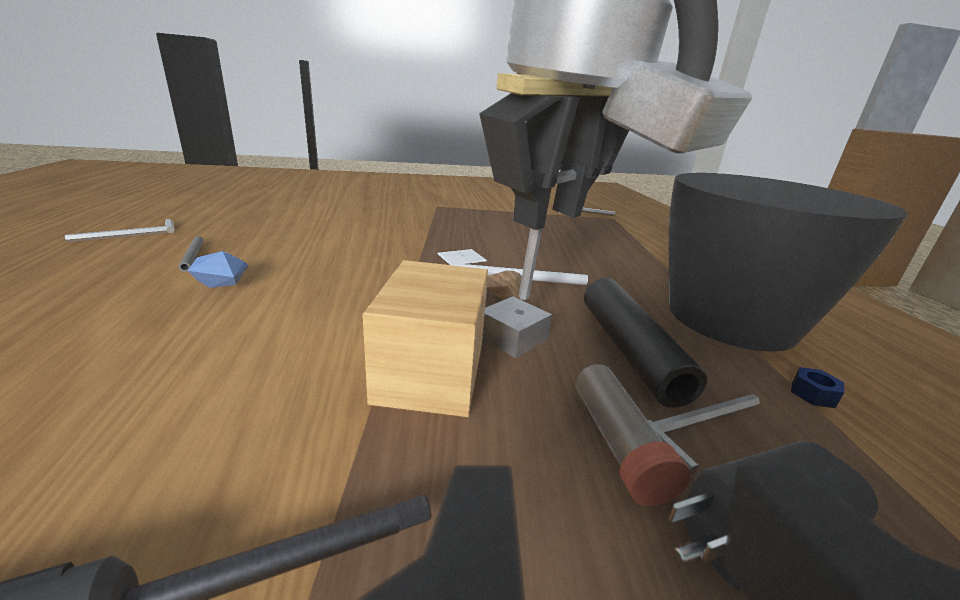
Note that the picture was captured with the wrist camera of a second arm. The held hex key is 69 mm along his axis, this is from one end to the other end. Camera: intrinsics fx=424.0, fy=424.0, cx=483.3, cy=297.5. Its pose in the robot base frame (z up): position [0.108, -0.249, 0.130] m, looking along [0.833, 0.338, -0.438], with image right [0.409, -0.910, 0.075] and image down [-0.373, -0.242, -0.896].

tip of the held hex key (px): (523, 297)
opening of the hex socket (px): (520, 311)
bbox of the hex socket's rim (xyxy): [514, 309, 525, 314]
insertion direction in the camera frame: [-0.08, 0.90, 0.44]
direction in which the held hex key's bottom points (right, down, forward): [-0.11, 0.85, 0.51]
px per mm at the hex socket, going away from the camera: 0.8
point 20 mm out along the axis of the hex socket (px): (524, 280)
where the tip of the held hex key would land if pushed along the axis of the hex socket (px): (521, 312)
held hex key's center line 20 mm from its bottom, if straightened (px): (527, 264)
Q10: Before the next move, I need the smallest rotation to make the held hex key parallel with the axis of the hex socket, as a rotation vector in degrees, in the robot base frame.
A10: [-4, 4, 0]
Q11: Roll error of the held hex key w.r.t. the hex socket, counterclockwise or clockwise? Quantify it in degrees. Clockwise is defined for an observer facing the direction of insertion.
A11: Hard to tell from this view: probably between 17.0° clockwise and 27.0° counterclockwise. I'd look again from closer, or from another side.
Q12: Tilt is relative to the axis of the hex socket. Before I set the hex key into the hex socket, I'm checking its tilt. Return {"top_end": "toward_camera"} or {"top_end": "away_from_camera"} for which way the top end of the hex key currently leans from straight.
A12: {"top_end": "toward_camera"}
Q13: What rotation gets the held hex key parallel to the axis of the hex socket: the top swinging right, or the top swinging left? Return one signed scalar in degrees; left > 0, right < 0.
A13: 2.7
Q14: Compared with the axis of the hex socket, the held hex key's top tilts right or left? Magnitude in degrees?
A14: right, 2.7°
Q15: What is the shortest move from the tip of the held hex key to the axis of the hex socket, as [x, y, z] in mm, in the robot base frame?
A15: [0.2, 0.8, 0.0]
